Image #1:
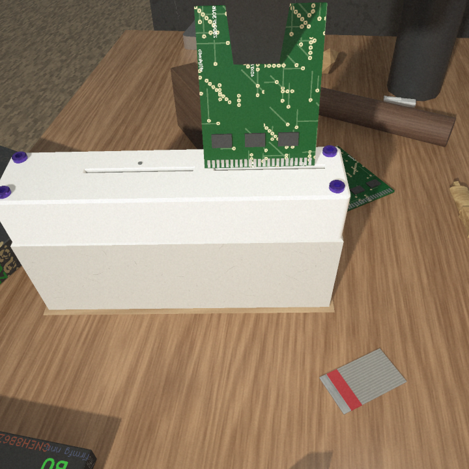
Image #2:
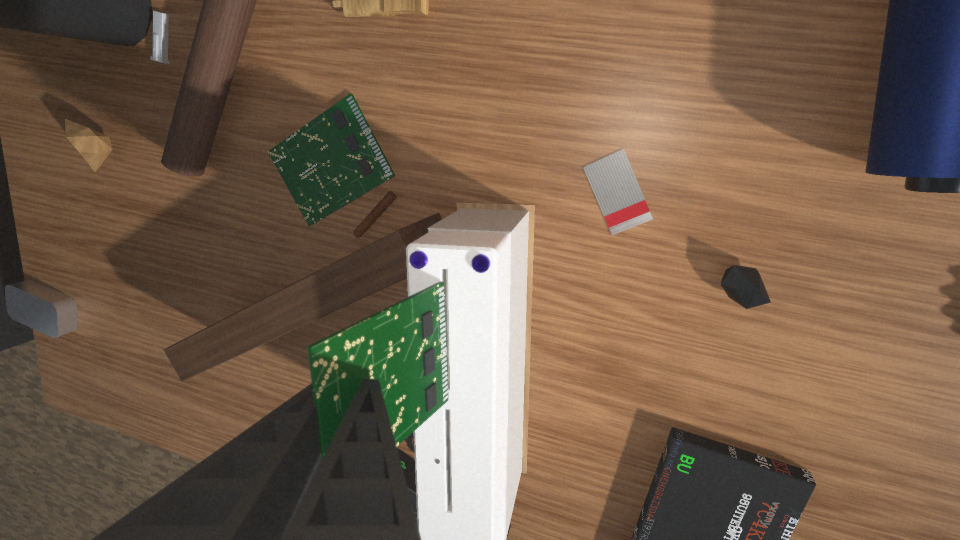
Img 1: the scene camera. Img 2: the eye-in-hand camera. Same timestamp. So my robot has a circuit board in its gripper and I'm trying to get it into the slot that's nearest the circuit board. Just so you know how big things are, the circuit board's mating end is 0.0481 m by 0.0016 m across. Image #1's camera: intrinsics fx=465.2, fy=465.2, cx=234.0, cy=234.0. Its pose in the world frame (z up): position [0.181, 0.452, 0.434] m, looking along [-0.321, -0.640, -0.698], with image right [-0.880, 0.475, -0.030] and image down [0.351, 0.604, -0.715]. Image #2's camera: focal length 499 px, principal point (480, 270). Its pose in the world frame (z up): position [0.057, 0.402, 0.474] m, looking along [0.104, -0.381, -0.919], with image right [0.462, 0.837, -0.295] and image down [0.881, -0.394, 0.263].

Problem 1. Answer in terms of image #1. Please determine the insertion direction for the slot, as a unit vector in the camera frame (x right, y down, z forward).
[0.03, 0.66, 0.75]

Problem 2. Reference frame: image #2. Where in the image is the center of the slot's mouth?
(445, 331)

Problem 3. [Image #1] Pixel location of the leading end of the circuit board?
(259, 166)

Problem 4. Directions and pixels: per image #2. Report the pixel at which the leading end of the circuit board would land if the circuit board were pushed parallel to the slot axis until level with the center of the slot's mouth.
(445, 341)

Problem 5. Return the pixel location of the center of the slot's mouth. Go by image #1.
(269, 167)

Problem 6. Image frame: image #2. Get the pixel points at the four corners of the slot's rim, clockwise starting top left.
(441, 269), (446, 269), (448, 389), (443, 388)

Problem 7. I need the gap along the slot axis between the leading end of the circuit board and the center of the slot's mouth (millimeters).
0.5

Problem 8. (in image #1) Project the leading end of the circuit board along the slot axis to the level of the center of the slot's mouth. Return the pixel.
(259, 167)

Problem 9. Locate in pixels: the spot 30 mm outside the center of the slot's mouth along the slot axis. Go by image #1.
(271, 108)

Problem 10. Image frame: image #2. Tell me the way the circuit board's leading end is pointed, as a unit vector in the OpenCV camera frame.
[0.46, -0.24, 0.85]

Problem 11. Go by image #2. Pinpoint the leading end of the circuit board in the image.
(444, 342)

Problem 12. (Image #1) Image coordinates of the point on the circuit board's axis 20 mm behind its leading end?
(259, 122)

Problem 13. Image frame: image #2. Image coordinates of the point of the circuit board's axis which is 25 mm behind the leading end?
(405, 369)

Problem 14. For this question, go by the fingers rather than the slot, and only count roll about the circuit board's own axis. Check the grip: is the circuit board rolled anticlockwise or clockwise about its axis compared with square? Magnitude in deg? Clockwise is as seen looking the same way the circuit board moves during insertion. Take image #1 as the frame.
1° anticlockwise

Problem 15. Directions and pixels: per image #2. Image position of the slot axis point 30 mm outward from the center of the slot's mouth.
(418, 367)

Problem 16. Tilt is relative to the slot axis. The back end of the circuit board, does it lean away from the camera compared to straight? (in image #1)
Yes

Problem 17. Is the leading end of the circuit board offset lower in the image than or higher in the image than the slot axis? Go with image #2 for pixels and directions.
lower

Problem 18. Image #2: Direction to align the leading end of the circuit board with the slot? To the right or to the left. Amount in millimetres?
0.1 mm right
